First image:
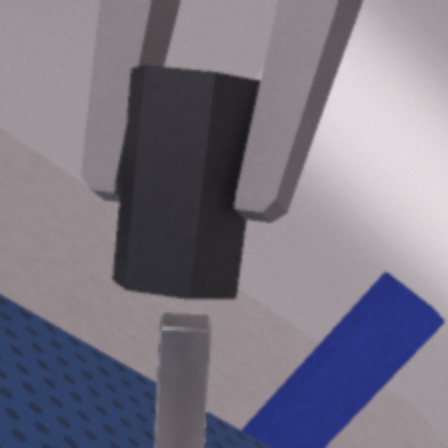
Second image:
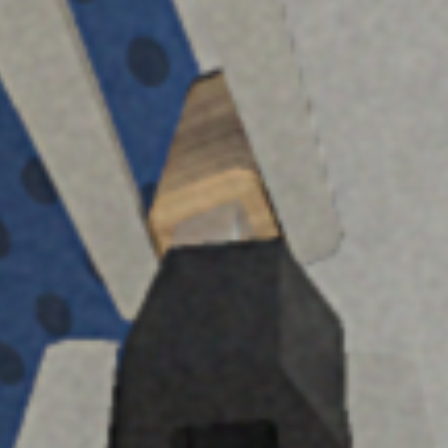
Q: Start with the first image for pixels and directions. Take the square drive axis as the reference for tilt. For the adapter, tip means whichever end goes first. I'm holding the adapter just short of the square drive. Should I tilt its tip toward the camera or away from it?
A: Away from the camera.

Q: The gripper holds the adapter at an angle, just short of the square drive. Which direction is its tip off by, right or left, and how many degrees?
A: Left, 3 degrees

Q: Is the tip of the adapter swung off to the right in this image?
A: No.

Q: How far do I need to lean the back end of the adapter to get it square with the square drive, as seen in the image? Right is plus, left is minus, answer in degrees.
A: -3°

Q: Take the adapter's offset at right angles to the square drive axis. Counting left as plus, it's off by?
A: 1.7 mm
